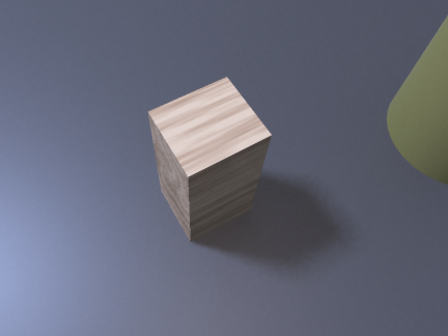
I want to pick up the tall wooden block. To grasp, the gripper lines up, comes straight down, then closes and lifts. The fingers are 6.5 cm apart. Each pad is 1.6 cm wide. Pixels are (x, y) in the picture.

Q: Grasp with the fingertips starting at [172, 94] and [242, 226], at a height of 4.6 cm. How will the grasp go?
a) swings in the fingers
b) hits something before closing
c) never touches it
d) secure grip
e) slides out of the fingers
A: d
